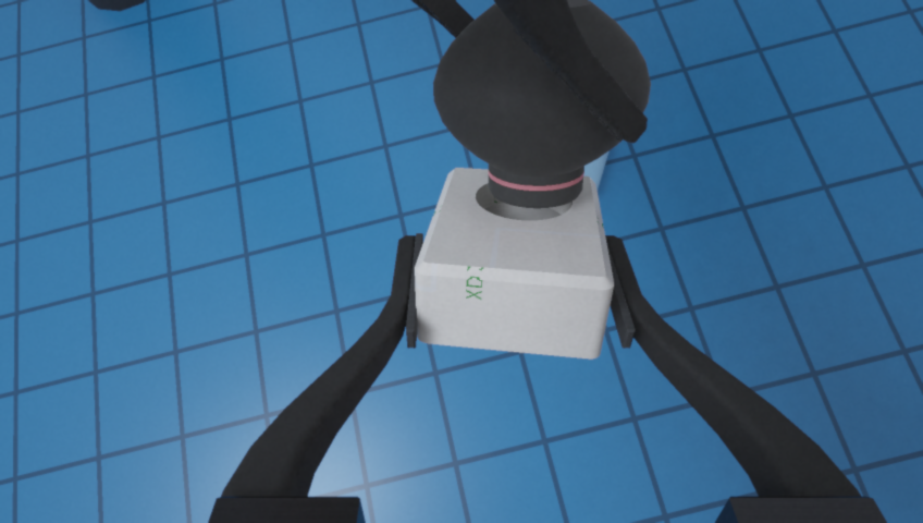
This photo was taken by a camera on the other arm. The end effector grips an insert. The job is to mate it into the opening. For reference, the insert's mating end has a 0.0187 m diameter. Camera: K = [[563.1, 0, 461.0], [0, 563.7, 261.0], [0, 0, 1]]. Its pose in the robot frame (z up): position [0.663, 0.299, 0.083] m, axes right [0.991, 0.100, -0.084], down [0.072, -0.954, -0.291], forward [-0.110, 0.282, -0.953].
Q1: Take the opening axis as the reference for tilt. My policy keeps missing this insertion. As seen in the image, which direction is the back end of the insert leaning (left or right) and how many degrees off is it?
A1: Left, 3 degrees

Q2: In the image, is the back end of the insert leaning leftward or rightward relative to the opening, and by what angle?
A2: Leftward, 3°

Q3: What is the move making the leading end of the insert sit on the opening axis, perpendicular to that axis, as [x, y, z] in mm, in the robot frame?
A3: [-2.1, -0.1, 0.2]

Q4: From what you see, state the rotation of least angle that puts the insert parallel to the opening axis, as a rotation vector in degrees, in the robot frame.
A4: [2, 2, -2]

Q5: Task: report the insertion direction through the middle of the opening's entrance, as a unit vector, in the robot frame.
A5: [-0.01, -0.66, -0.75]

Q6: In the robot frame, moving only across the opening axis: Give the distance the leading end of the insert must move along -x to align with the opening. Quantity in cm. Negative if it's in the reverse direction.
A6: 0.2

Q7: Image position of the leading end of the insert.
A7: (534, 189)

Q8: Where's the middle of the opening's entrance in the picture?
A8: (523, 197)

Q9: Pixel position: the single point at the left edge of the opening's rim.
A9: (475, 194)

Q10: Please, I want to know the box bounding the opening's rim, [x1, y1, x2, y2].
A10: [475, 177, 572, 220]

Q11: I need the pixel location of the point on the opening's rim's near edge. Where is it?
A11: (521, 220)

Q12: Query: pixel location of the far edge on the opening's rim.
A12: (525, 178)

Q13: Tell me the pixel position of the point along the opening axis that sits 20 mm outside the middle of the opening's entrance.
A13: (531, 98)

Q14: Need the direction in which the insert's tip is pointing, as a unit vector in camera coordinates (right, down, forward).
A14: [0.03, 0.86, 0.51]

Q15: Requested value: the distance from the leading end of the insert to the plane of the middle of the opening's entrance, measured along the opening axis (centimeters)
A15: 0.2

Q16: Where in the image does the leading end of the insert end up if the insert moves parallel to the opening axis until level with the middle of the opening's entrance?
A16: (534, 198)

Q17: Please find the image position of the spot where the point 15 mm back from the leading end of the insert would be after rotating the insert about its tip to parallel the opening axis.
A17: (541, 115)
